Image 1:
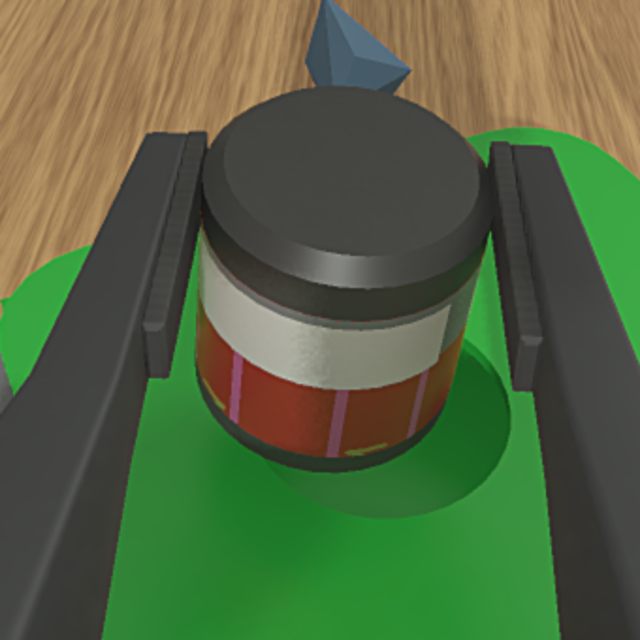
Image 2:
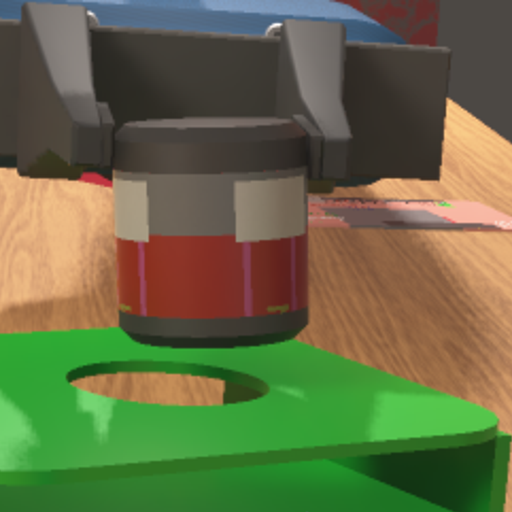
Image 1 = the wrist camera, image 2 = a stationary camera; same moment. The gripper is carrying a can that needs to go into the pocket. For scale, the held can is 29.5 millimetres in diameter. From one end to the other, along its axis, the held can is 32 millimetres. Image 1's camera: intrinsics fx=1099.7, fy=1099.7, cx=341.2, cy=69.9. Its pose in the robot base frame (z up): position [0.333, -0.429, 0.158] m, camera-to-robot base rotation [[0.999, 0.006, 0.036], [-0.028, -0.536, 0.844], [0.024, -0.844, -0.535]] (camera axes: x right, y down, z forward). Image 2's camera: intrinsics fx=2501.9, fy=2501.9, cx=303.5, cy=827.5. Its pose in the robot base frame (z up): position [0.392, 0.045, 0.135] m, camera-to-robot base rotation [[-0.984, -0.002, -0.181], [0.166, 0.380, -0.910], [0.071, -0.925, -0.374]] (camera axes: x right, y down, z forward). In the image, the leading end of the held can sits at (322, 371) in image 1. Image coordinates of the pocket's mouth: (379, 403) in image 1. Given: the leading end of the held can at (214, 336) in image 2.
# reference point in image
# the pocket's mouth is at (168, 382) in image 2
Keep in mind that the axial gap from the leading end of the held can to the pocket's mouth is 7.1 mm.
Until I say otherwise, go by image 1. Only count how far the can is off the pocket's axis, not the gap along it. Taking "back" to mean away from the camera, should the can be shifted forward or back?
back
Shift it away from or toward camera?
Away
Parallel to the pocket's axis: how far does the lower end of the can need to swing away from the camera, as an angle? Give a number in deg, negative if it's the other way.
-3
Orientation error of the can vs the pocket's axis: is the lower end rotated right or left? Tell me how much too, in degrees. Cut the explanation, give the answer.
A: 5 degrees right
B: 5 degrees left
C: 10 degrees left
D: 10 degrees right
B
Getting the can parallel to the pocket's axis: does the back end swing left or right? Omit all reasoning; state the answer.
Left
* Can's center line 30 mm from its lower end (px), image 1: (350, 178)
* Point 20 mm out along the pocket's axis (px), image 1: (387, 281)
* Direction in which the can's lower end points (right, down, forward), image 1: [-0.10, 0.80, 0.58]
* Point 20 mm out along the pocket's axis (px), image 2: (174, 251)
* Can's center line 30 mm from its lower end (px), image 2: (208, 136)
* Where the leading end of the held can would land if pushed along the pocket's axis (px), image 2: (212, 381)
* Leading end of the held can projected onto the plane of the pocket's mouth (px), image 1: (321, 412)
